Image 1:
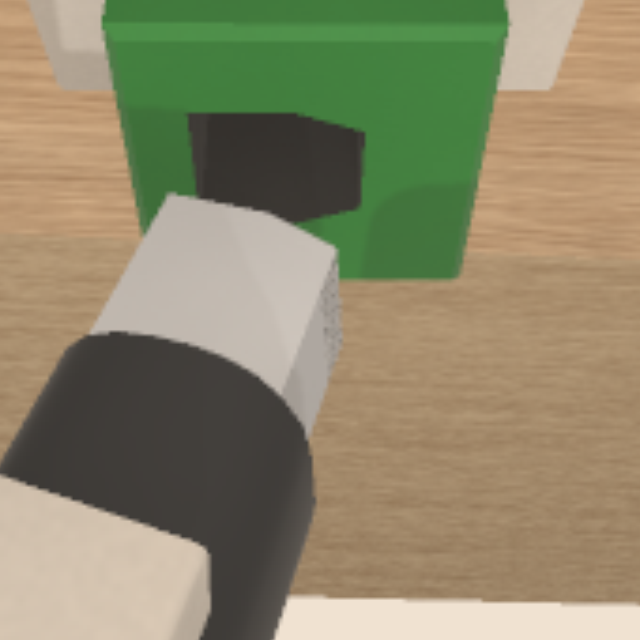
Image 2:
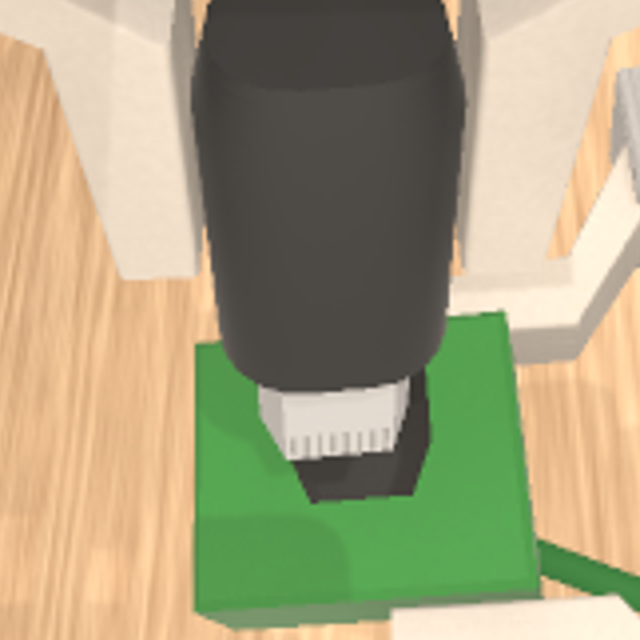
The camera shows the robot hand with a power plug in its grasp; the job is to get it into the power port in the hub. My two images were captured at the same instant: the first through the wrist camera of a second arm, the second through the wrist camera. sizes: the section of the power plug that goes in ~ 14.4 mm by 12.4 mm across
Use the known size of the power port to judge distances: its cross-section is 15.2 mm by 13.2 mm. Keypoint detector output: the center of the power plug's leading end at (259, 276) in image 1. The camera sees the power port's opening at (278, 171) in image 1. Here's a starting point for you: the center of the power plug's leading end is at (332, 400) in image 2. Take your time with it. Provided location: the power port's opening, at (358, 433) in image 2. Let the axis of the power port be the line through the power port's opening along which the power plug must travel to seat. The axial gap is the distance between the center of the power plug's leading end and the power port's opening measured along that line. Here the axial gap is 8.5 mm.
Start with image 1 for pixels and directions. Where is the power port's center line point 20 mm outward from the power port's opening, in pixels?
(272, 426)
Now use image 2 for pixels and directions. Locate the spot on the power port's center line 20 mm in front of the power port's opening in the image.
(320, 377)
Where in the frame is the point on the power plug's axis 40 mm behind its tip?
(327, 94)
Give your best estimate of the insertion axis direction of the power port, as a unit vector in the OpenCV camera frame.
[0.20, 0.46, 0.86]
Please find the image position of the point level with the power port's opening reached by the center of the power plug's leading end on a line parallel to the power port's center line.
(348, 422)
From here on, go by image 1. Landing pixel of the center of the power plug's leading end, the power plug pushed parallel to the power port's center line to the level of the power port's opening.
(262, 178)
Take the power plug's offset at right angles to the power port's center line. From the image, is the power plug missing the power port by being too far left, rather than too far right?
Yes
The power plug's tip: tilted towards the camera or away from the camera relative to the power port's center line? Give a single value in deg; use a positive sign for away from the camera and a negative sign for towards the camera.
+10
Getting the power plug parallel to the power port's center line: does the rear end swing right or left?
right
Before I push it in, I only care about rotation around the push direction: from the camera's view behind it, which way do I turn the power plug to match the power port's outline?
Clockwise
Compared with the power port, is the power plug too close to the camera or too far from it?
Too far
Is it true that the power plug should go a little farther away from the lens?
No
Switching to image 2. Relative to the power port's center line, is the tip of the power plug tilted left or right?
left
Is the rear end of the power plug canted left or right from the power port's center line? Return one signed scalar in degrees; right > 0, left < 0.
+10
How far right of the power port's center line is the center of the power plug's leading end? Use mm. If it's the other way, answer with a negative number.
-1.0
